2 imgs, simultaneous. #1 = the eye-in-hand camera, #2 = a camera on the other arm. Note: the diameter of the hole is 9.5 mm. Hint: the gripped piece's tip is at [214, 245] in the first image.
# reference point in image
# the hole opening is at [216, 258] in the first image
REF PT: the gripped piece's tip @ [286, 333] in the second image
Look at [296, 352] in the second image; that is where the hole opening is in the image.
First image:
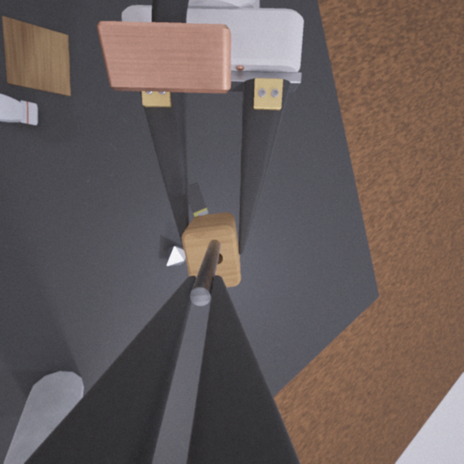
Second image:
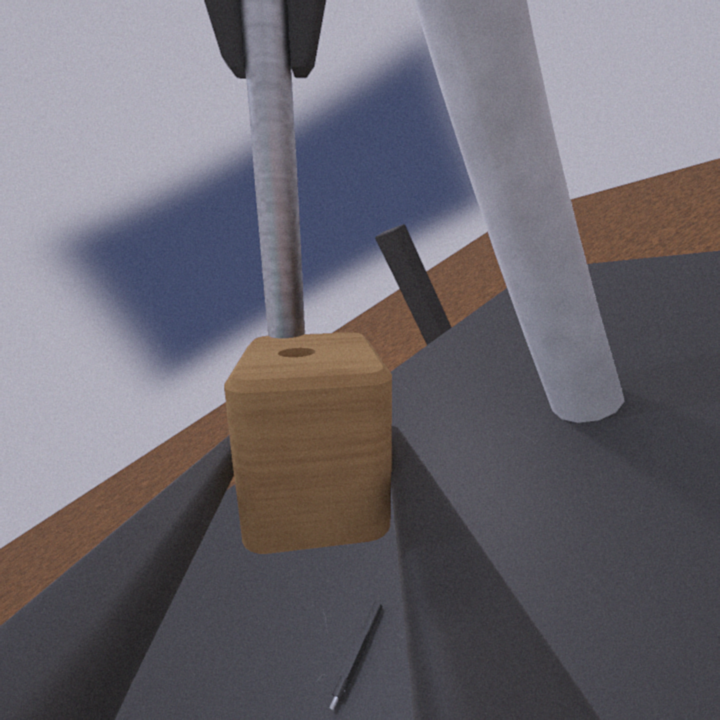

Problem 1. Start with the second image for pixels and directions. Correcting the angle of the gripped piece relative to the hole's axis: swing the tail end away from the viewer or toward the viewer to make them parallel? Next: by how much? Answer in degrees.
3° away

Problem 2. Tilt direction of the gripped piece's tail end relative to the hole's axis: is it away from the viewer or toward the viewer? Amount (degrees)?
3° toward

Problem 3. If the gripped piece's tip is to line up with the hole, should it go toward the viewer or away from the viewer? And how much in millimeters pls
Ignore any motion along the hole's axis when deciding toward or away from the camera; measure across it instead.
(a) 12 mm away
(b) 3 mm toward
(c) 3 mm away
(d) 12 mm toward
a

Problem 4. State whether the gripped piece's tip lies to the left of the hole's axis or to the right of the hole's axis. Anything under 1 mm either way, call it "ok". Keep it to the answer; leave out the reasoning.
Left
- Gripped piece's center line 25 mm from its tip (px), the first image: [210, 259]
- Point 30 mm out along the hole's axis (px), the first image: [212, 279]
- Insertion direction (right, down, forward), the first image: [0.00, -0.30, 0.95]
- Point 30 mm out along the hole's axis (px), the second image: [289, 227]
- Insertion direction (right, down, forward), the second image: [0.01, 0.96, 0.28]
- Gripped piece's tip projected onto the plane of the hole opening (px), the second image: [289, 366]
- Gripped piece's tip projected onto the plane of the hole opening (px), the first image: [215, 241]

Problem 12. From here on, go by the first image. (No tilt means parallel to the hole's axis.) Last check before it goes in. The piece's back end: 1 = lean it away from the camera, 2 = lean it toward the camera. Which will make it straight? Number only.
1
